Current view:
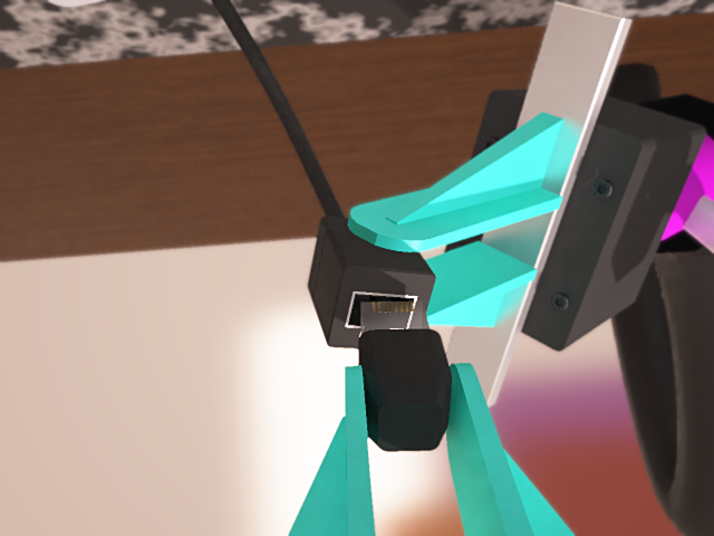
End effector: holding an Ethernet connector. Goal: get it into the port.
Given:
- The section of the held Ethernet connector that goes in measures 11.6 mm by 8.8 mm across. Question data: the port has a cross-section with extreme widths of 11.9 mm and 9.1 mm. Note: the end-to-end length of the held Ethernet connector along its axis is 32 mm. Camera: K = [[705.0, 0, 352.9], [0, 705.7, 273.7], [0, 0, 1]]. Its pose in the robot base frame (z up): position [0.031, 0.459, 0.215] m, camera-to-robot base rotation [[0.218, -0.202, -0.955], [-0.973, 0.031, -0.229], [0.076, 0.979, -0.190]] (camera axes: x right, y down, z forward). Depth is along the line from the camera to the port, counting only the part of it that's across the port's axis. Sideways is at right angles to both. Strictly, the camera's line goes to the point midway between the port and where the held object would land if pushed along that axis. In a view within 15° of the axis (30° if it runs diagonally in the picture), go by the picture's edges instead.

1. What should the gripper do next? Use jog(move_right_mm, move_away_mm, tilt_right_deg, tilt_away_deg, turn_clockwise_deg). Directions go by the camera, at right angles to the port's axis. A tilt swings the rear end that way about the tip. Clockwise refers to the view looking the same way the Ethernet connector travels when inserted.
jog(-1.4, -0.9, 9, 5, 12)
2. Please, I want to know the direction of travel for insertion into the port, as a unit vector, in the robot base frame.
[-0.77, 0.00, -0.63]
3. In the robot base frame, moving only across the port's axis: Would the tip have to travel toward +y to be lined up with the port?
Yes
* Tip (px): (391, 316)
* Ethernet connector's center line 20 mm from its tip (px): (401, 378)
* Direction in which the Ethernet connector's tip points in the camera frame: [-0.04, -0.46, 0.89]
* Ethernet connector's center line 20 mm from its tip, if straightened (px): (423, 378)
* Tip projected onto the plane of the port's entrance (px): (389, 311)
